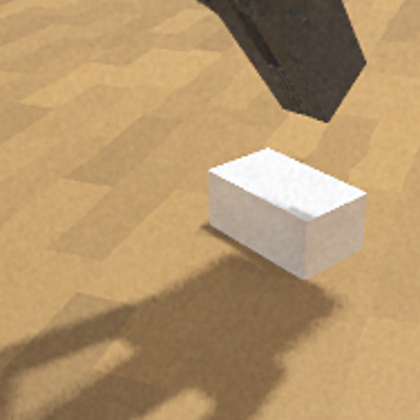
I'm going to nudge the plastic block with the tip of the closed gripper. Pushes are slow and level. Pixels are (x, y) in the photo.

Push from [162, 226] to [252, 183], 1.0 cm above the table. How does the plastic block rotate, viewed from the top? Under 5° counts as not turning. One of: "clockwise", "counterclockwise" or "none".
clockwise
